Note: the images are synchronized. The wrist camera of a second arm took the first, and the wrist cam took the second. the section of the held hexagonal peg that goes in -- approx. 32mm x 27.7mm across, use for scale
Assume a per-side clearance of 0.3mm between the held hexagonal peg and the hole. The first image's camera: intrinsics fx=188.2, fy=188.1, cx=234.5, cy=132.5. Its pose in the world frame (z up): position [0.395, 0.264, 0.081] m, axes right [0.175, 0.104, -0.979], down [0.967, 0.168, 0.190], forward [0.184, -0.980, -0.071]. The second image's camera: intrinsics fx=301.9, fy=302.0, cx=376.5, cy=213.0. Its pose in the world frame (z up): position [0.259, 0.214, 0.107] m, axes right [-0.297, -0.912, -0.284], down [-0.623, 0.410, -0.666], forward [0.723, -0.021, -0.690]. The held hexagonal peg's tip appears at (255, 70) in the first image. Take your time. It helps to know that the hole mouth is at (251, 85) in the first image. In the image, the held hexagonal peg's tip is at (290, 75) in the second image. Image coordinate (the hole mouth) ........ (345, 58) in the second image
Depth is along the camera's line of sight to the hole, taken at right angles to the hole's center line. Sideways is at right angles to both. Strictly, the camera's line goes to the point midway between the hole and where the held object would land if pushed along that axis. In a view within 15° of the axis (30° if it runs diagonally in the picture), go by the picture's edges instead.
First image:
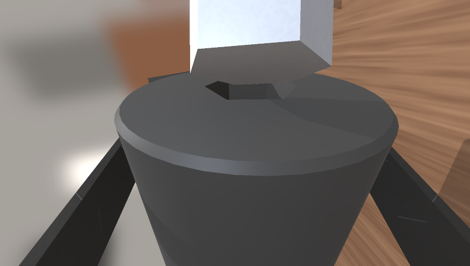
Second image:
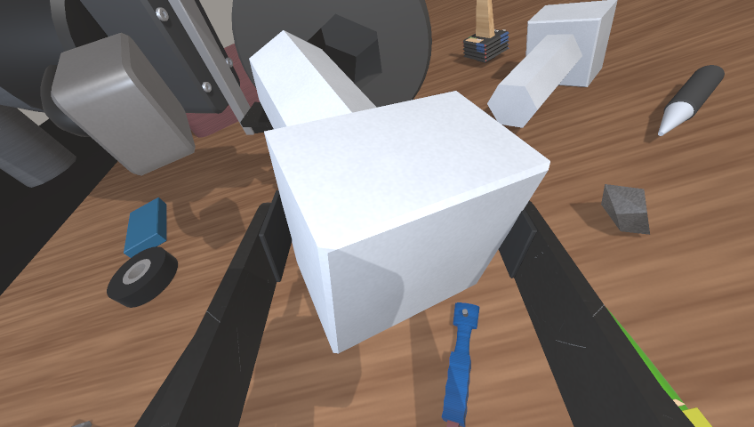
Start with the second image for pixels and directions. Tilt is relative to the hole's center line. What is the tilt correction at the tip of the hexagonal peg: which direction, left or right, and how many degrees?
Right, 24°
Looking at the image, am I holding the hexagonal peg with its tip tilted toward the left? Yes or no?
Yes
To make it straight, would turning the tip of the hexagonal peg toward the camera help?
Yes
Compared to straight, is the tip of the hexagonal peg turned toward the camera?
No
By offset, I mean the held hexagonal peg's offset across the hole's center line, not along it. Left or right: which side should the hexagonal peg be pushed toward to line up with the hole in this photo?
right
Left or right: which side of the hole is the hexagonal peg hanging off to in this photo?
left
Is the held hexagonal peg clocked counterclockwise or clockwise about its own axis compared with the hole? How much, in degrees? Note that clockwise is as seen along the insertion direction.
13° clockwise
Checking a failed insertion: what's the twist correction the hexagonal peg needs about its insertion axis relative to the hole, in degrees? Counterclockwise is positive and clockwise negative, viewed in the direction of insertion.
13°
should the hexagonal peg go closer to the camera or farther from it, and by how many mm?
closer to the camera, 9 mm
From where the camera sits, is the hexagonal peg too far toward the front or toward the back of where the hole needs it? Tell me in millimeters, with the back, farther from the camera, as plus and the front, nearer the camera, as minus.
+9 mm
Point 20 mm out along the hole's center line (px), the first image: (253, 19)
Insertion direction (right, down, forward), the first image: [0.01, 0.87, 0.49]
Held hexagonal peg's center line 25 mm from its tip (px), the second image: (311, 105)
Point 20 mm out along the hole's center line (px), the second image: (342, 84)
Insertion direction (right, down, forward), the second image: [0.00, -0.80, 0.60]
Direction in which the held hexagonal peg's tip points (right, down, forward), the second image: [-0.46, -0.68, 0.57]
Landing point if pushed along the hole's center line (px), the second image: (294, 62)
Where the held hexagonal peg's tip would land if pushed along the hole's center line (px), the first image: (253, 109)
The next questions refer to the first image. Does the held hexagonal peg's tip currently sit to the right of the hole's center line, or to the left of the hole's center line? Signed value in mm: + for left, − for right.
-1
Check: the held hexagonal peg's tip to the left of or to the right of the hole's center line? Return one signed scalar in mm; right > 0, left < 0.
1
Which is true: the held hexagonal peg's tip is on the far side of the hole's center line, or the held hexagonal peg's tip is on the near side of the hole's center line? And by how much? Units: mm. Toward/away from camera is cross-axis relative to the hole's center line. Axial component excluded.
22 mm to the near side
